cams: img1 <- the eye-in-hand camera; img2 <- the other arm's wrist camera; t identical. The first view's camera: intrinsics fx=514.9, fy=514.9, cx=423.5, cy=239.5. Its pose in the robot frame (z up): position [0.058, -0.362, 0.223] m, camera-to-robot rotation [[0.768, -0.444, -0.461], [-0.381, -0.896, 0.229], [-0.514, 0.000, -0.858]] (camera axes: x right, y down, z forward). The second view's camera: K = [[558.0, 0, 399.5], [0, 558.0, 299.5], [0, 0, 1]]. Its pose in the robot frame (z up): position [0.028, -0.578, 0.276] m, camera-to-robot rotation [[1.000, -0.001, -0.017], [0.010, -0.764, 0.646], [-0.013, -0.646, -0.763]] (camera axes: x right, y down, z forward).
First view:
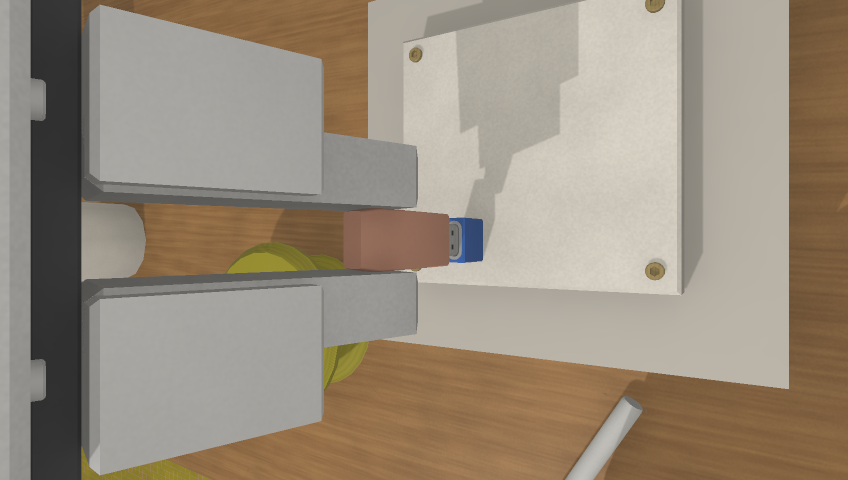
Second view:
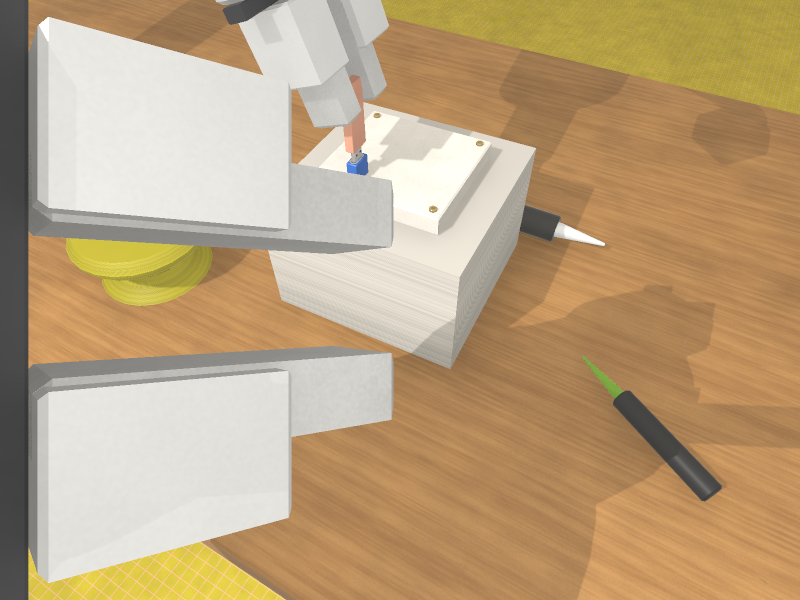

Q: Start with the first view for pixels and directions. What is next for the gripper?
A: It's lined up and straight, so guide it straight in.
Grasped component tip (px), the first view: [454, 240]
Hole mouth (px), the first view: [454, 240]
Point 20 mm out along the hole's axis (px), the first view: [413, 240]
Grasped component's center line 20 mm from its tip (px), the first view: [413, 240]
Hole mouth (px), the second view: [356, 158]
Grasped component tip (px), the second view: [356, 158]
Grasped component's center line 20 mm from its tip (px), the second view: [354, 124]
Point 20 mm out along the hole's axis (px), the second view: [353, 124]
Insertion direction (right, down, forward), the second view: [0.01, 0.65, 0.76]
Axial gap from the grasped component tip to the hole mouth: 0.2 mm
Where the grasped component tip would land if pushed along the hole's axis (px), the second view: [356, 158]
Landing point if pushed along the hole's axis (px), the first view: [454, 240]
